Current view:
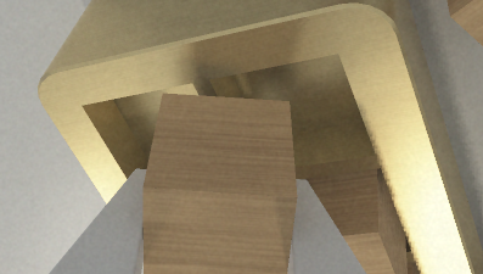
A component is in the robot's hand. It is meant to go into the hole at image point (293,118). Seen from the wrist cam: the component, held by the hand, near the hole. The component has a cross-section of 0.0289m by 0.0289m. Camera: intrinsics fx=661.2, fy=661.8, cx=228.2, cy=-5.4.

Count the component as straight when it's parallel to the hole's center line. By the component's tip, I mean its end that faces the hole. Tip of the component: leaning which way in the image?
Left

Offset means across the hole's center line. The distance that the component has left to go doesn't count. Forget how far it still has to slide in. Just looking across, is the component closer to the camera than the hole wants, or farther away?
farther away

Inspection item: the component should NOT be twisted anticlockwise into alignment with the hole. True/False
False

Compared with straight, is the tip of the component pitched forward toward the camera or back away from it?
The tip is pitched back away from the camera.

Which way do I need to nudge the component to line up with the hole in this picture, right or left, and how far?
Right, 15 mm

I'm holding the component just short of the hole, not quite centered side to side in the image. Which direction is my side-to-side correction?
Rightward.

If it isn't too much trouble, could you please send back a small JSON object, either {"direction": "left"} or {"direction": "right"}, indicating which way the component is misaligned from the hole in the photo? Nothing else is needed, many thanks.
{"direction": "left"}
